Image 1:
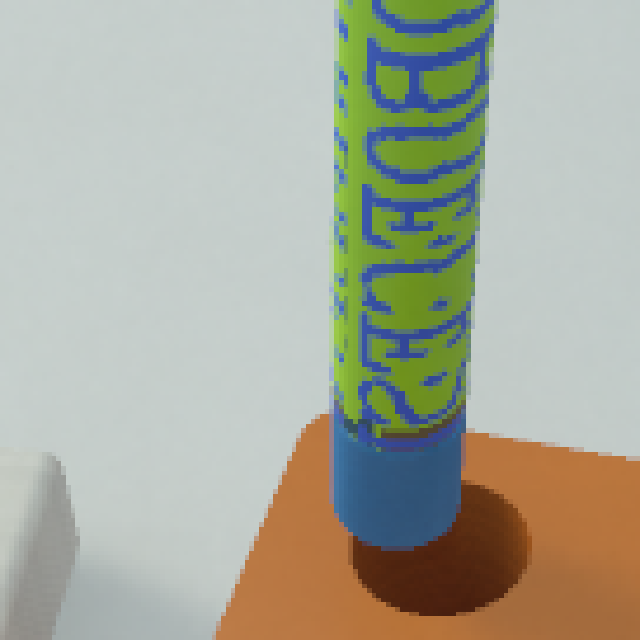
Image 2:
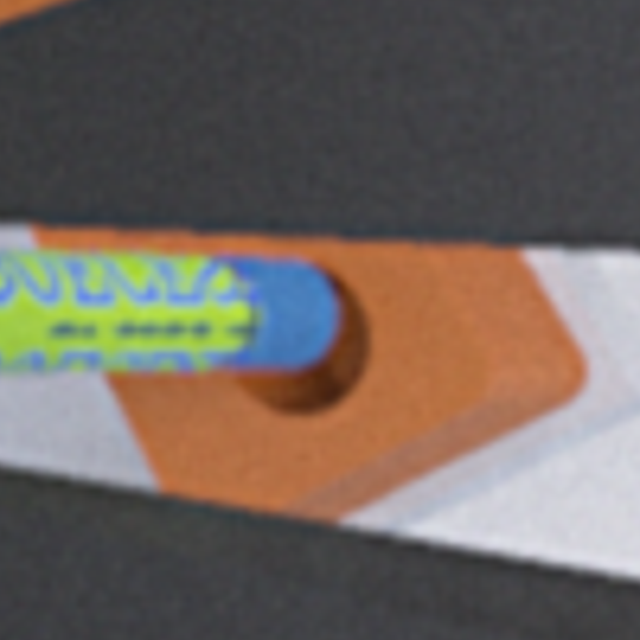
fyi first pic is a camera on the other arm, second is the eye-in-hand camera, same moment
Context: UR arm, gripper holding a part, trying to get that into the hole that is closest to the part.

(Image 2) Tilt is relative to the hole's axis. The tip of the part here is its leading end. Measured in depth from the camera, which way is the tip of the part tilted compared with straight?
Toward the camera
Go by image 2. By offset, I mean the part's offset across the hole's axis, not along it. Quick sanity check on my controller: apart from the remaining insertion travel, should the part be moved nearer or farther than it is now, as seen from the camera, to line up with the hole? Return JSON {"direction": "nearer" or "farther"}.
{"direction": "farther"}
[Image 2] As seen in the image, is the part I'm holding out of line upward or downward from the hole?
upward
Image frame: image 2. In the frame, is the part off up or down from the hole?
up
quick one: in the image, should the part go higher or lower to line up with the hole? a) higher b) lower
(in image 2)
b
